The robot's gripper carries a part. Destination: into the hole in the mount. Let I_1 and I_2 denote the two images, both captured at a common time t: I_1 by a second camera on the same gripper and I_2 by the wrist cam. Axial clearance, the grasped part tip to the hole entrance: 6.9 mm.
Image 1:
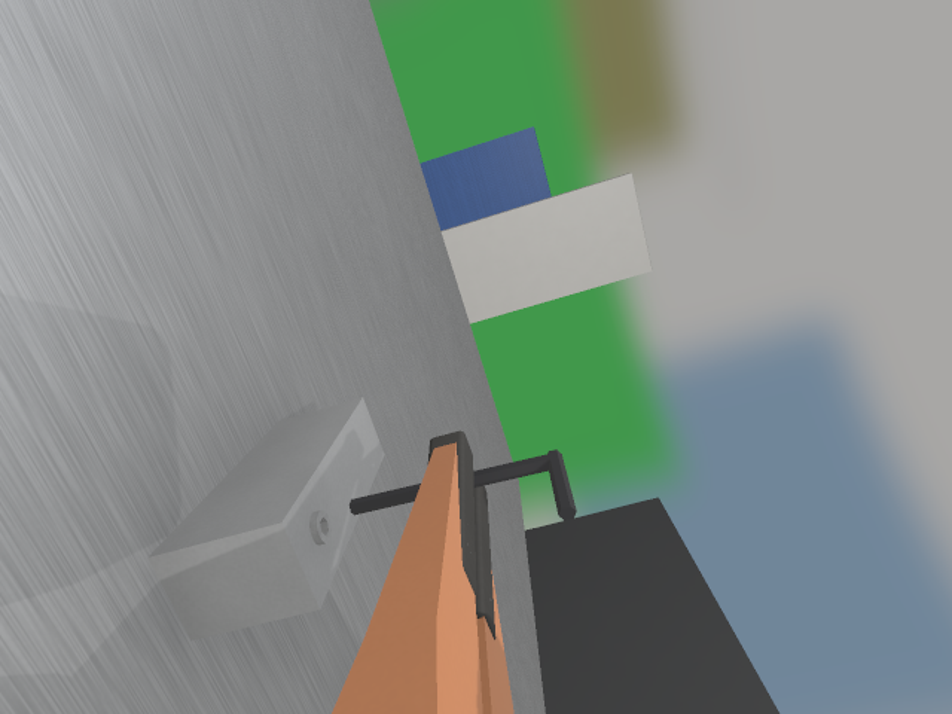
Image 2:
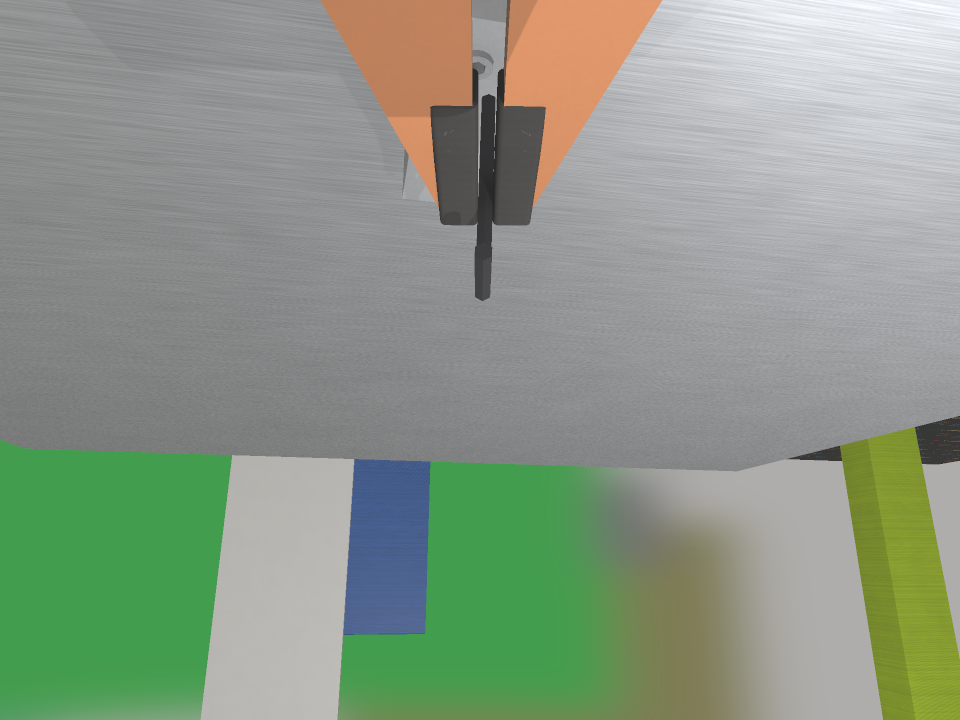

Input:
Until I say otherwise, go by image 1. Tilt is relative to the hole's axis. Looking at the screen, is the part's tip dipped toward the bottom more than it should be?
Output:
No
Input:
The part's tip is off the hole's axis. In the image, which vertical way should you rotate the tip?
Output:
Down
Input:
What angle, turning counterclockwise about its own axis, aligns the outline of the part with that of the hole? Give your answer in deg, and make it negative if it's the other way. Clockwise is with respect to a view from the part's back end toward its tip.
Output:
-11
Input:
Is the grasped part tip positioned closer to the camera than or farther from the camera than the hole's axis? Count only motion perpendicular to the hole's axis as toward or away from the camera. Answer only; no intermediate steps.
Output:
Closer
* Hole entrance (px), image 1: [324, 526]
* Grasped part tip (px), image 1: [351, 507]
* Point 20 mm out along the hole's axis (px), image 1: [417, 502]
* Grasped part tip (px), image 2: [488, 98]
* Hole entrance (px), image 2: [476, 68]
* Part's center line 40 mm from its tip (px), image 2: [482, 281]
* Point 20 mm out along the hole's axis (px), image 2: [475, 153]
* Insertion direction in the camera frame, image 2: [0.01, -0.95, 0.30]
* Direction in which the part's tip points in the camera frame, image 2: [0.03, -0.95, 0.31]
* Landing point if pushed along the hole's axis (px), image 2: [488, 70]
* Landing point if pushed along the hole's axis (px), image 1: [320, 515]
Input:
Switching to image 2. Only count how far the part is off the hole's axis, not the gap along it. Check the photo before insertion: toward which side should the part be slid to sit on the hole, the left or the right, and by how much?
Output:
The left, 2.5 mm
